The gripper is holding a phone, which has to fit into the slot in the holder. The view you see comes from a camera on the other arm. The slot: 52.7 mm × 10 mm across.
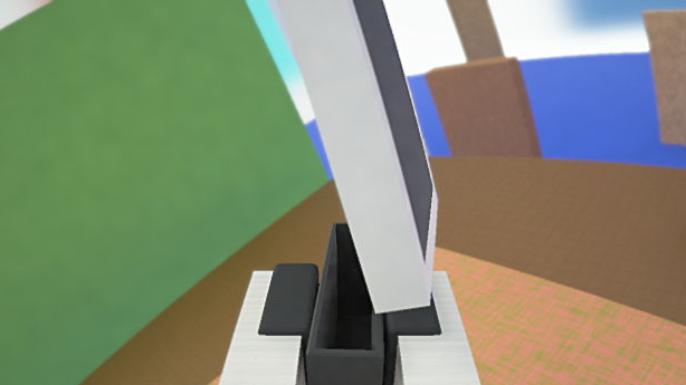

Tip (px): (414, 243)
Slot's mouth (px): (351, 272)
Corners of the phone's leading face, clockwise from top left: (404, 206), (437, 200), (429, 305), (375, 313)
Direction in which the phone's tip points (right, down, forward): [0.28, 0.85, 0.45]
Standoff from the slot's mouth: 0.0064 m
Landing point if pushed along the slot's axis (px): (412, 270)
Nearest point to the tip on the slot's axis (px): (351, 244)
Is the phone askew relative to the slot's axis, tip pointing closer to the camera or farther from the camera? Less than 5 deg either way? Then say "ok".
ok
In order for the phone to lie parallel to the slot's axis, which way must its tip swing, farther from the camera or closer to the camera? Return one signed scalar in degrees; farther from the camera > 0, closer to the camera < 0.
2
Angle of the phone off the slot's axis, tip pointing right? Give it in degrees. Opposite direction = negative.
17
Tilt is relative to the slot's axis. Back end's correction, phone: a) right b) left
a
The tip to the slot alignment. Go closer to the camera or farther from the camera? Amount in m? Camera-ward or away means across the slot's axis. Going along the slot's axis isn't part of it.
Closer, 0.0018 m
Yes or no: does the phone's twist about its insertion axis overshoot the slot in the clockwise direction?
Yes
